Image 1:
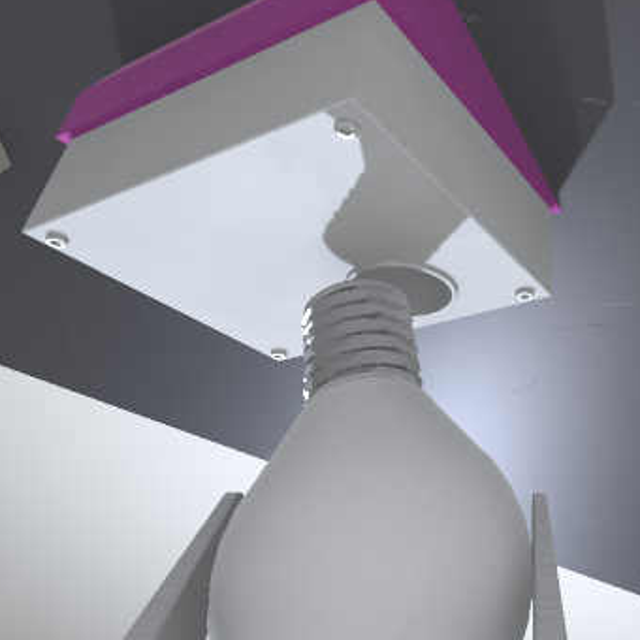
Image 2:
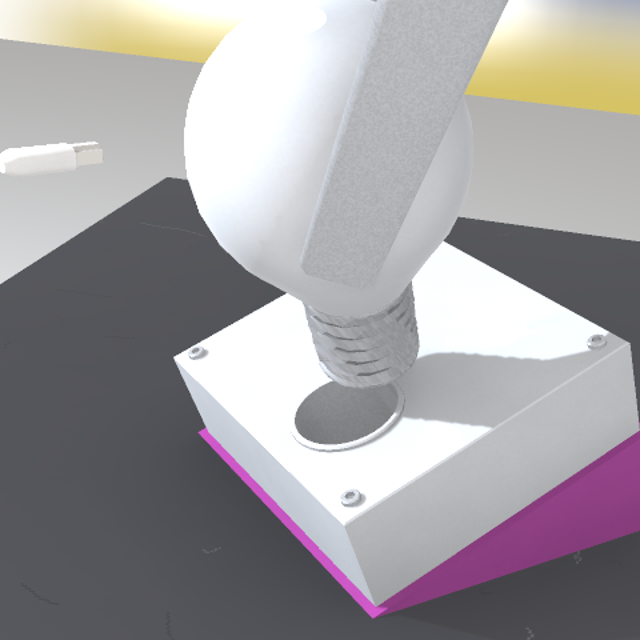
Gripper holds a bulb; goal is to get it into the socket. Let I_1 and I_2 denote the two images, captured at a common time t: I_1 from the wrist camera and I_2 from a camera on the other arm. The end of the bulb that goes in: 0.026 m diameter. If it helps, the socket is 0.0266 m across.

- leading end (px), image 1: (357, 308)
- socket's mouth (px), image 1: (401, 293)
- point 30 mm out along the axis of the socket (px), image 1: (386, 406)
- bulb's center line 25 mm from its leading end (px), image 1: (365, 403)
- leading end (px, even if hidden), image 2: (368, 351)
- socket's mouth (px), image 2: (346, 408)
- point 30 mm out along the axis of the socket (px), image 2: (310, 307)
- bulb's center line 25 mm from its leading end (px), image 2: (354, 277)
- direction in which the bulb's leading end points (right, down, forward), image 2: [0.12, 0.55, 0.83]
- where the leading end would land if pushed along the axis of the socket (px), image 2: (377, 379)
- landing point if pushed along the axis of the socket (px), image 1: (363, 275)
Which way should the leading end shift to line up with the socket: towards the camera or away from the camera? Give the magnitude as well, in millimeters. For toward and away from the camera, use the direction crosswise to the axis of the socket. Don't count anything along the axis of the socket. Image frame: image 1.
6.7 mm away
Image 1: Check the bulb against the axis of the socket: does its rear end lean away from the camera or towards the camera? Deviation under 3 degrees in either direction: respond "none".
towards
